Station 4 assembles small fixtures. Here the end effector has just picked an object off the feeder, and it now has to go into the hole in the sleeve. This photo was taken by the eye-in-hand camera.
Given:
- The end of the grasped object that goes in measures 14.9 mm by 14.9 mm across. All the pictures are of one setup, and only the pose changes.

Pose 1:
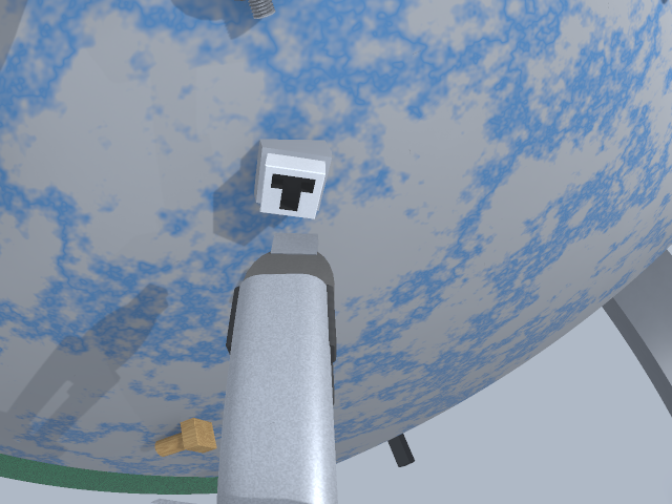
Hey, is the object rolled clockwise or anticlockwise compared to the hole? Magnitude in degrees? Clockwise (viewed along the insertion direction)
anticlockwise, 11°

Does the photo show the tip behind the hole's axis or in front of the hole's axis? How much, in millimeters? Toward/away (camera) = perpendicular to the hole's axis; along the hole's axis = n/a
behind, 3.7 mm

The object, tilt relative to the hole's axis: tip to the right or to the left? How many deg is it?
right, 4°

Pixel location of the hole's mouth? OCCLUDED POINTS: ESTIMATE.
(291, 193)

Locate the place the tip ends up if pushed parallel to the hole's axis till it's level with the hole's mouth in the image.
(299, 201)

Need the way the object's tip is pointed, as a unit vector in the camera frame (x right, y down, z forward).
[0.02, -0.71, 0.71]

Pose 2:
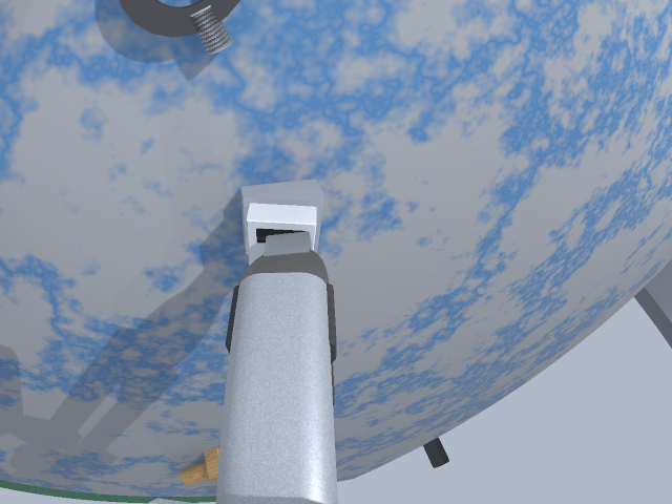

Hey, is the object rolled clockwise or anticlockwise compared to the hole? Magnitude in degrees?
anticlockwise, 12°

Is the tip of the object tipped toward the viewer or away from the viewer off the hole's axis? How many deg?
0°

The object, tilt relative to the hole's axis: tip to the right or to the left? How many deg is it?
0°

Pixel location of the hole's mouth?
(280, 247)

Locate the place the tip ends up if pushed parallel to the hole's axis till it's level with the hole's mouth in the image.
(291, 247)

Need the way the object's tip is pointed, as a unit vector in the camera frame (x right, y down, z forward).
[-0.05, -0.71, 0.70]
